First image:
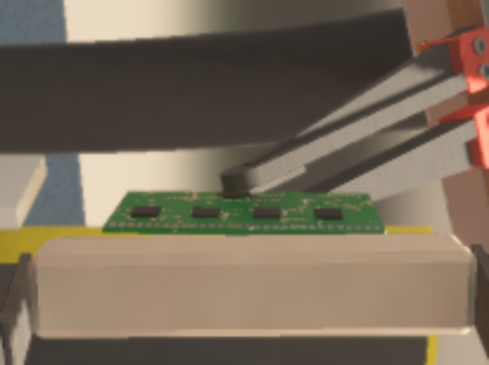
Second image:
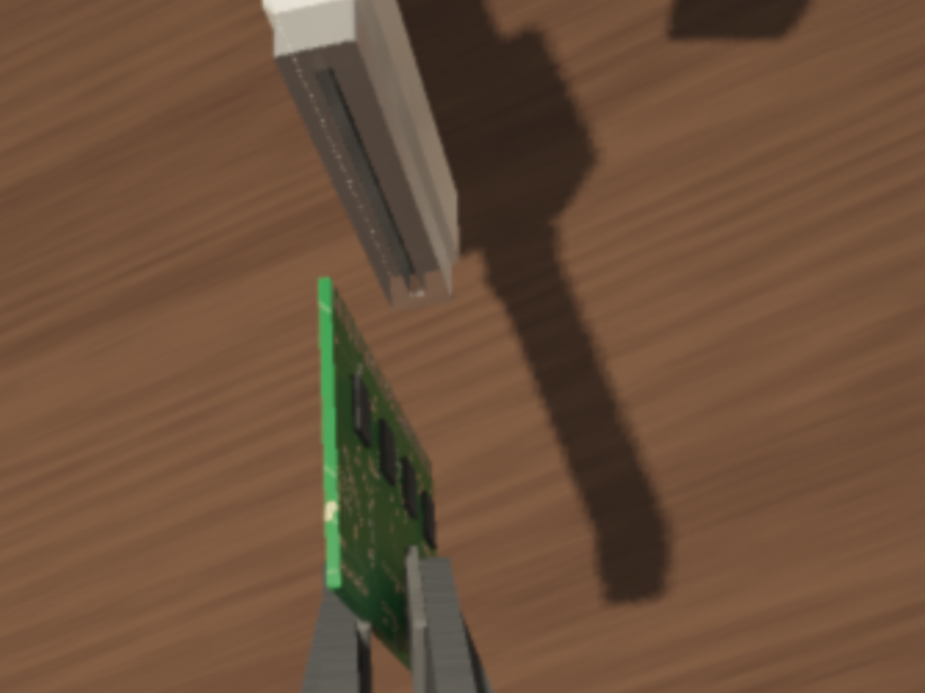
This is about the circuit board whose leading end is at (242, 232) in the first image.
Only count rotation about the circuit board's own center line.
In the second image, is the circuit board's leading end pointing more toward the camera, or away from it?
away
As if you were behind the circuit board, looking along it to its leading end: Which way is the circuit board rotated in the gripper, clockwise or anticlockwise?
anticlockwise
